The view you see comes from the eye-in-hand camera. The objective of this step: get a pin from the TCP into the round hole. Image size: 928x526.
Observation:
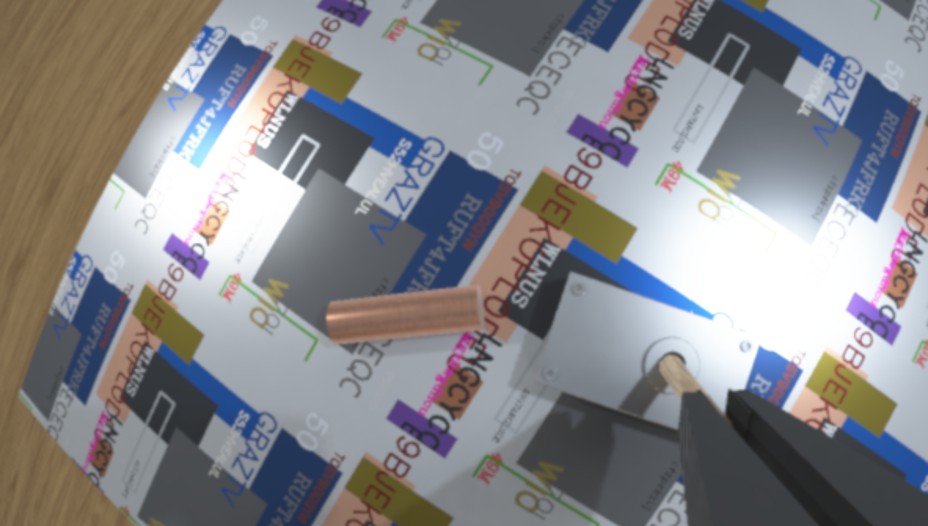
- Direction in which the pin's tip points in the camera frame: [0.00, -0.25, 0.97]
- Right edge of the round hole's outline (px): (684, 365)
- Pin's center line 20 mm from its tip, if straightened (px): (679, 368)
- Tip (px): (670, 365)
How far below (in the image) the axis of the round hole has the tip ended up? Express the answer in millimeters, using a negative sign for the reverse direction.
0.1
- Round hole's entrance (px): (672, 365)
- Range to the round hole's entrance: 24.3 cm
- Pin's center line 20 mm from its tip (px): (684, 384)
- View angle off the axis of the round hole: 10.9°
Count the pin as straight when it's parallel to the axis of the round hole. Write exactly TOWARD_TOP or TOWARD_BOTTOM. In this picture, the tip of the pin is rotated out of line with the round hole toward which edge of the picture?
TOWARD_TOP
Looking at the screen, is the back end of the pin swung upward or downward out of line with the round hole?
downward
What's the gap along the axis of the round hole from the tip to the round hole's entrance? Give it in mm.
Unclear when looking along the axis: about 0 to 14 mm. A side view would help.
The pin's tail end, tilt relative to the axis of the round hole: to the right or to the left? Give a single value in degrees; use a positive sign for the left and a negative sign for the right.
-5.6
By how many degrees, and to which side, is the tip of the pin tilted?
5.6° to the left
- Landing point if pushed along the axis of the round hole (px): (669, 365)
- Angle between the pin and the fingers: 0.0°
